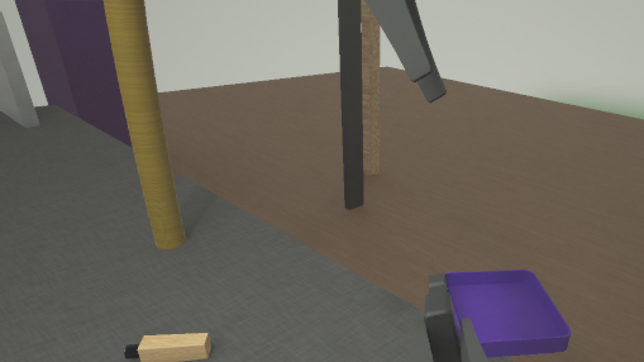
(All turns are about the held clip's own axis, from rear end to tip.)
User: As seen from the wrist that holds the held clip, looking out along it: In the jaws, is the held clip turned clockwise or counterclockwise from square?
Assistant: counterclockwise

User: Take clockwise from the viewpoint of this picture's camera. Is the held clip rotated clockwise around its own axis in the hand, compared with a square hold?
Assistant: no

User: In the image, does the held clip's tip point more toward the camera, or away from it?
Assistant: away

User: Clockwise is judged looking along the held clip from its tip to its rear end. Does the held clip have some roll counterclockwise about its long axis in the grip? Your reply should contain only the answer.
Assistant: no

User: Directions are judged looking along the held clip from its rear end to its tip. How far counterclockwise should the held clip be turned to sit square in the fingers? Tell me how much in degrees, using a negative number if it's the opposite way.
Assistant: -12
